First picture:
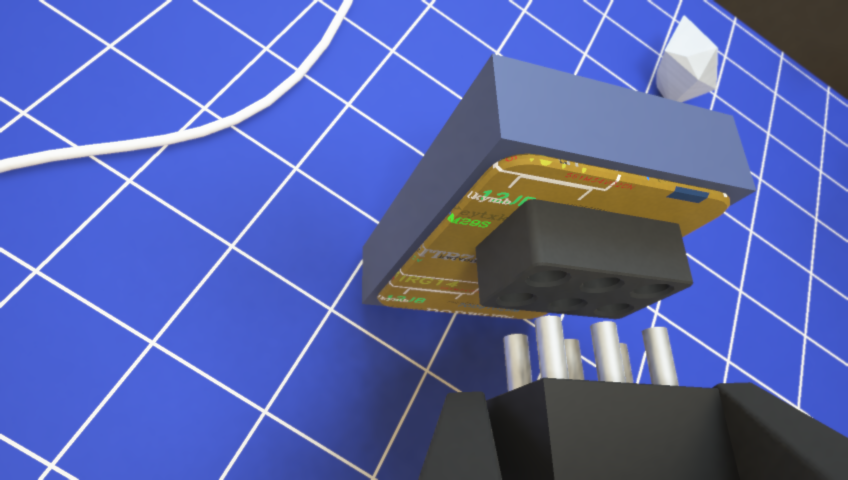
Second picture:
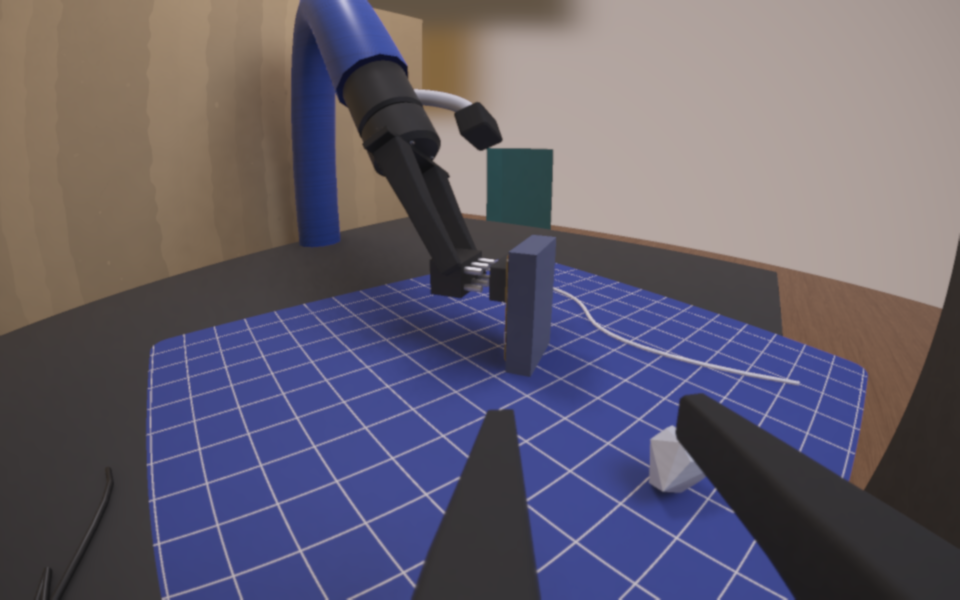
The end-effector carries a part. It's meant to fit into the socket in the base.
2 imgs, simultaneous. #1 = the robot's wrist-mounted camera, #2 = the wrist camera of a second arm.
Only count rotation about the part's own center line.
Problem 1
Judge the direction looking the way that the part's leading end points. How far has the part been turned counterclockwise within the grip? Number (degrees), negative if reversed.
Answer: -23
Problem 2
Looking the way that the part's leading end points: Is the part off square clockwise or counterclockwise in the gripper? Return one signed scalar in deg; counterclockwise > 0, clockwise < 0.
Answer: -23
